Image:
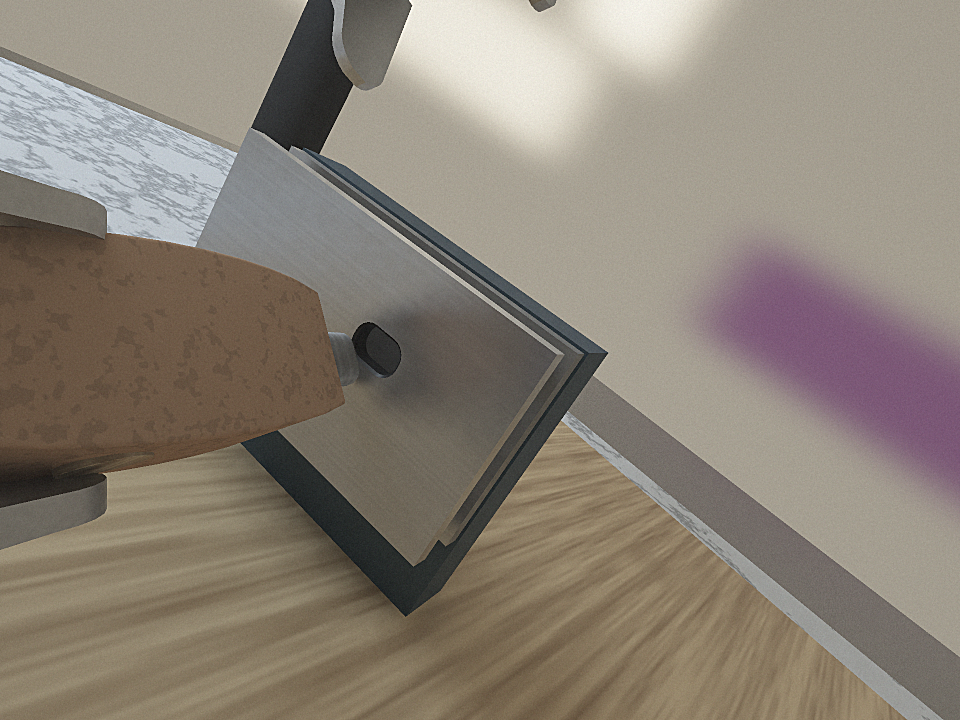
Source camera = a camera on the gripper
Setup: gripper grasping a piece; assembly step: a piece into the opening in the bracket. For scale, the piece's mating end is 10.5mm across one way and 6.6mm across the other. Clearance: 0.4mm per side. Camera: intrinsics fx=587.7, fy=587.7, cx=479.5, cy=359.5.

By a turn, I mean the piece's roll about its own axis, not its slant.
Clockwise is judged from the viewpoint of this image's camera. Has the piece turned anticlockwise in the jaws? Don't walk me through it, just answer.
Yes
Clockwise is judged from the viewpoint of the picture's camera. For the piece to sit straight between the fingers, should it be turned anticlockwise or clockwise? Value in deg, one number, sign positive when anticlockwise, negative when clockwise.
-17.3
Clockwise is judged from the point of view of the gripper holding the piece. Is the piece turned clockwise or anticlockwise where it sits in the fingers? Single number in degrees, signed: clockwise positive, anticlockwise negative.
-17.3
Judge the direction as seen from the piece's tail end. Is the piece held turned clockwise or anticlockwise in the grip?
Anticlockwise
